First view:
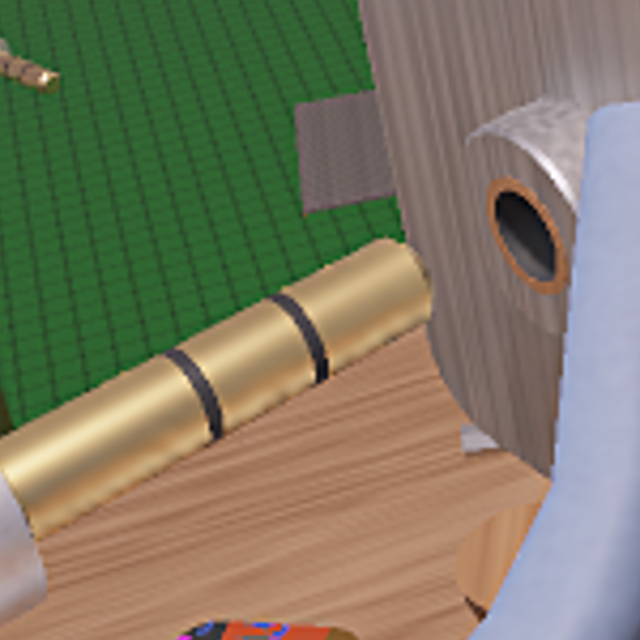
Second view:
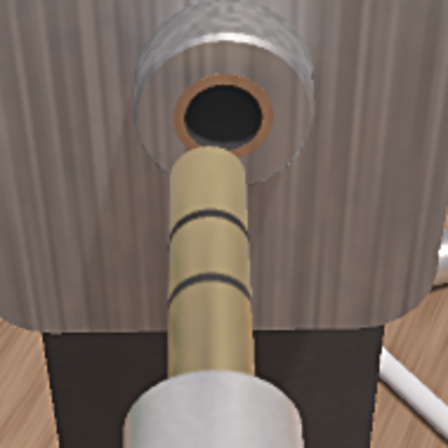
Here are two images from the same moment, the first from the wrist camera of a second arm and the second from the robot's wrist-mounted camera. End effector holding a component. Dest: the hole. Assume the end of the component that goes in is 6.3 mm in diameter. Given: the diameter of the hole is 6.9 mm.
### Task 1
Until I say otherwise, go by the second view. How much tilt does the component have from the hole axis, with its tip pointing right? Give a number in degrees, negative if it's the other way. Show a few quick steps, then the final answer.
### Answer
Tip at [207, 171]
20 mm back along its center line: [210, 335]
If it were straight, that would be at [204, 337]
The difference has a component of 6.4 px right
At about 13.24 px/mm, that's 6.4 / 13.24 = 0.5 mm
Its back end leans asin(0.5 / 20) = 1° that way, so its tip points left
Answer: -1

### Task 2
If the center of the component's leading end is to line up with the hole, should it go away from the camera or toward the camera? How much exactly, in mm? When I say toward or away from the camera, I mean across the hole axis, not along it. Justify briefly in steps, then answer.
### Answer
The second view: tip at [207, 171], hole at [223, 118]
The first view: tip at [414, 275], hole at [526, 236]
Let g be the gap along the axis, d the offset away from the second view's camera, and s the offset to the right in the second view
s ≈ -1.3 mm
In the second view it looks 4.3 mm out along the axis: 0.57 g + 0.82 d + 0.01 s = 4.3
In the first view it looks 7.7 mm out along the axis: 0.89 g + 0.28 d - 0.36 s = 7.7
Solving: g = 8.3 mm, d = -0.5 mm
Answer: away, 0.5 mm

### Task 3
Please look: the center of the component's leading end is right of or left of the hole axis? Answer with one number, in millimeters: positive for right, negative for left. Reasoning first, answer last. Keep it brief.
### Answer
Tip at [207, 171], hole at [223, 118]
Gap along the axis ≈ 8.3 mm
Pushed straight in, it lands at [208, 112]
Its miss has a component of 14.6 px left
Scale that way ≈ 11.32 px/mm
Offset = 14.6 / 11.32 = 1.3 mm
Answer: -1.3

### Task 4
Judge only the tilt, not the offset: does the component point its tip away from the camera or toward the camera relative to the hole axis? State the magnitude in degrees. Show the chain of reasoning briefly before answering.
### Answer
If it were straight, the component would be seen about 37° from end-on
It's seen about 37° from end-on
Its back end leans 37 - 37 = 0°
Answer: 0 deg
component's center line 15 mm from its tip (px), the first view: [216, 382]
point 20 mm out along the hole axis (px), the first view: [272, 372]
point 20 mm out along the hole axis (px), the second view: [221, 269]
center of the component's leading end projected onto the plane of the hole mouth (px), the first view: [513, 222]

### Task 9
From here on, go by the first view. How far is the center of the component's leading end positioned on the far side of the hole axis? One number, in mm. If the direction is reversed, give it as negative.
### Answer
0.7

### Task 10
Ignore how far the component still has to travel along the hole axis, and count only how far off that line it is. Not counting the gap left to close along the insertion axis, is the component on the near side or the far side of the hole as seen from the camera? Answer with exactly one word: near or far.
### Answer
far

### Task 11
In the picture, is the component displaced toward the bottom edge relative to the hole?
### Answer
No

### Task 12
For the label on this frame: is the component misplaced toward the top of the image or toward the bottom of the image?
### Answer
Top
